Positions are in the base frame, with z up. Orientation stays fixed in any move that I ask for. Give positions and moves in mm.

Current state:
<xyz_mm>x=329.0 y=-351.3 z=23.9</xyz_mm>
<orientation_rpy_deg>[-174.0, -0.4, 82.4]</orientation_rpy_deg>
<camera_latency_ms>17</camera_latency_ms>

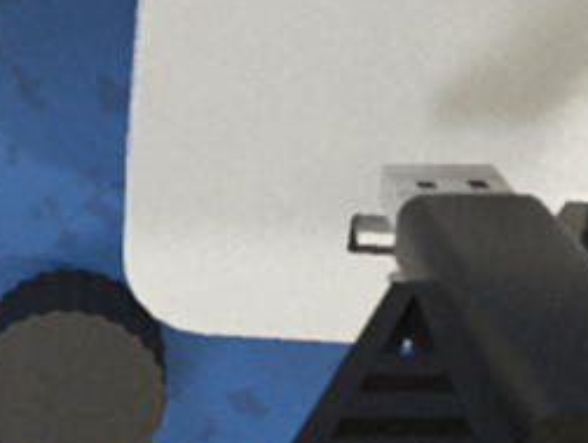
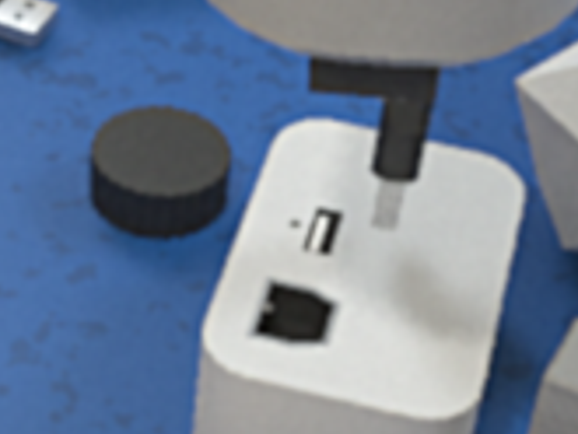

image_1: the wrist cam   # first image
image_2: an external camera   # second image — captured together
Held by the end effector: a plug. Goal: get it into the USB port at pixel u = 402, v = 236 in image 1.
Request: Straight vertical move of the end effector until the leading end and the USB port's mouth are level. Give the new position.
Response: x=329.0 y=-351.3 z=15.3
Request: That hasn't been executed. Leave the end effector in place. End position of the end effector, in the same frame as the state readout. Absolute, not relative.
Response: x=329.0 y=-351.3 z=23.9
